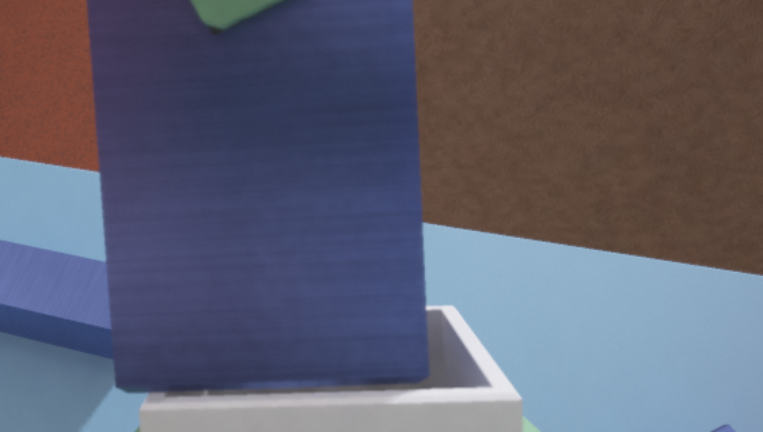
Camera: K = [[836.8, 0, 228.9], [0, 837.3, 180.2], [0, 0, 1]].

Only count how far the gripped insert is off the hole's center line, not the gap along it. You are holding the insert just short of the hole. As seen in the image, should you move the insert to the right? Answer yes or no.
Yes
